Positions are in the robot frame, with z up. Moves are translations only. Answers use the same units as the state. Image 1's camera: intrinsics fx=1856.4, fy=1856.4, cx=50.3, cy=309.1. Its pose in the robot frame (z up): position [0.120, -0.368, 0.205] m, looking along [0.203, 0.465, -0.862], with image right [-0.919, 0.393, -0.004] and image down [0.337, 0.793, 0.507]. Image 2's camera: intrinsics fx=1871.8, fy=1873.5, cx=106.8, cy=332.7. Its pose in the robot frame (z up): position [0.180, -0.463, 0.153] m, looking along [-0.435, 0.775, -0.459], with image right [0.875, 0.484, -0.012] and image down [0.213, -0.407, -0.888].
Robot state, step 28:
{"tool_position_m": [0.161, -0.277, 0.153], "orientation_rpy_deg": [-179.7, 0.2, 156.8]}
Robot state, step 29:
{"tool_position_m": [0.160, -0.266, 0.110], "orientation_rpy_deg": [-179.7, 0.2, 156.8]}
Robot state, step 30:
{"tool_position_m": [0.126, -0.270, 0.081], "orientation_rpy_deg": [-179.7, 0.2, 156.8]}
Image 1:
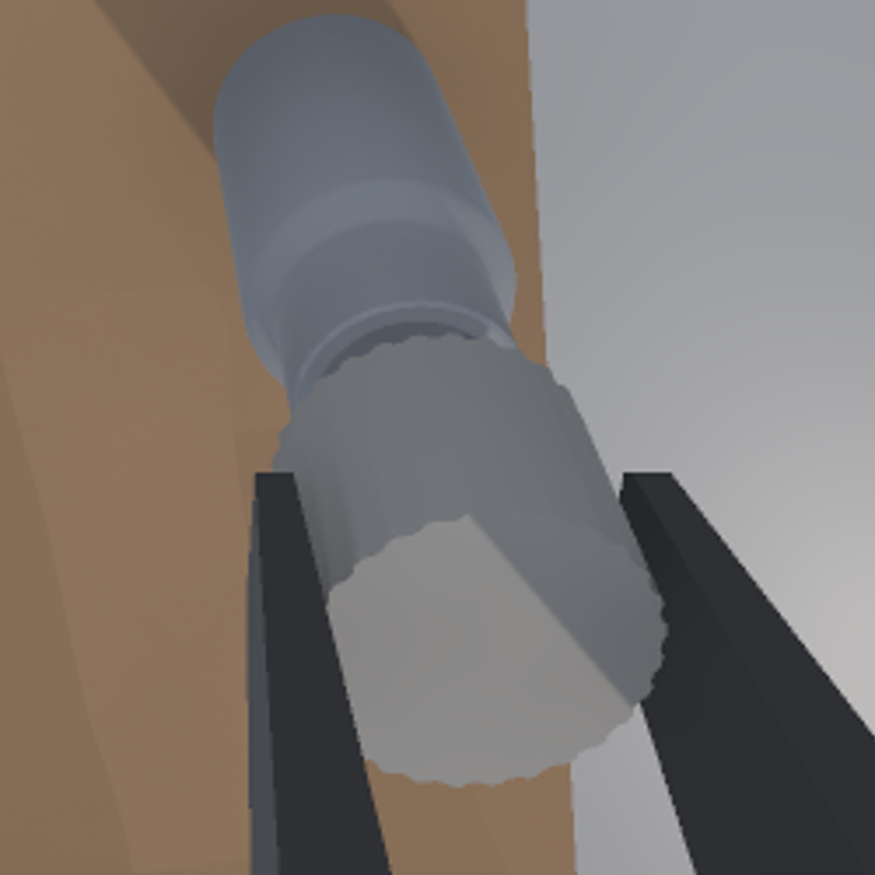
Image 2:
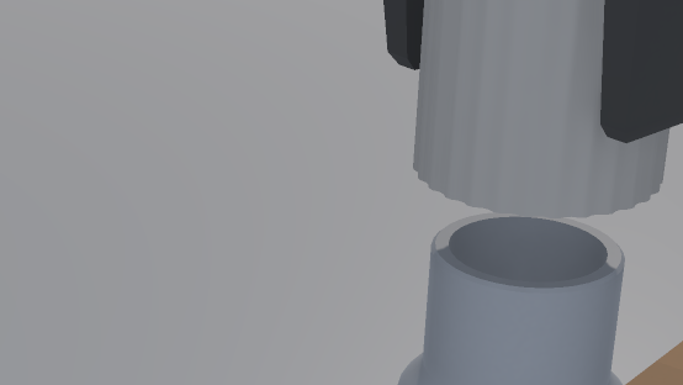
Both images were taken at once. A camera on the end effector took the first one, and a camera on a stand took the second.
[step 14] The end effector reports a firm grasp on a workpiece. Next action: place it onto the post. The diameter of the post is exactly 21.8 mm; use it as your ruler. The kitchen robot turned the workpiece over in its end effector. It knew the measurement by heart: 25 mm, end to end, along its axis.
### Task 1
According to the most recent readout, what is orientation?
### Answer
[-179.7, 0.2, 156.8]
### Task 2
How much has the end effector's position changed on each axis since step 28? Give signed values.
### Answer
[-0.035, 0.007, -0.072]
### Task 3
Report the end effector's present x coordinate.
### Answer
0.126
